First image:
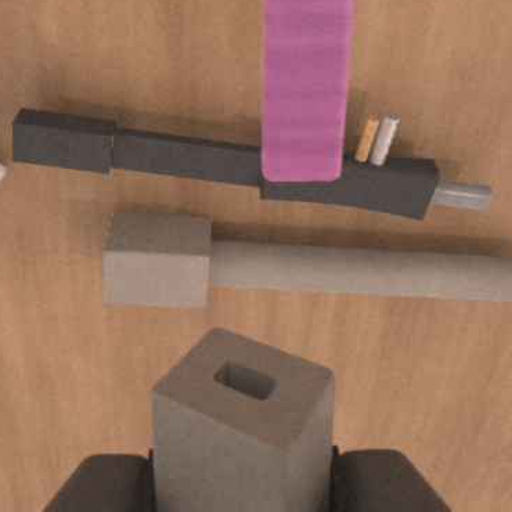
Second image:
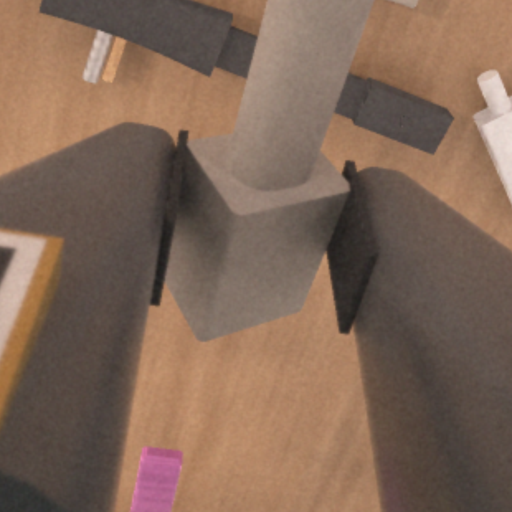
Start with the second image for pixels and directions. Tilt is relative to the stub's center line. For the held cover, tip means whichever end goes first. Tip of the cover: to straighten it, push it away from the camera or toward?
Toward
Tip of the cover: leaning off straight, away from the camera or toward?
Away
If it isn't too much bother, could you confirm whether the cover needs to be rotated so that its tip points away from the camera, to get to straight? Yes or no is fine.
No
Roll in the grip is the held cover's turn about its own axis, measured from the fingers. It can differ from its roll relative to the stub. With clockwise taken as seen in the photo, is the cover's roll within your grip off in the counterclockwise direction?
Yes
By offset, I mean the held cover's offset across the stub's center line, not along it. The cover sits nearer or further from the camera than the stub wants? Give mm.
Further, 2.8 mm.
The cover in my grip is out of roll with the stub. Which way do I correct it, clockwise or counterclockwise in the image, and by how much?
Clockwise, by 30.6°.
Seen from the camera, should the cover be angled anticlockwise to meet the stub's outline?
No
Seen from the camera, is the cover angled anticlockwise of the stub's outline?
Yes
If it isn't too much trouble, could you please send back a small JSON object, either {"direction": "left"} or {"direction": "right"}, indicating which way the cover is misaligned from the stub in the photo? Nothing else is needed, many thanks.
{"direction": "right"}
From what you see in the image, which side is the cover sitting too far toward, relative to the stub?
The right
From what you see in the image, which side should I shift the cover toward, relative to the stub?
The left
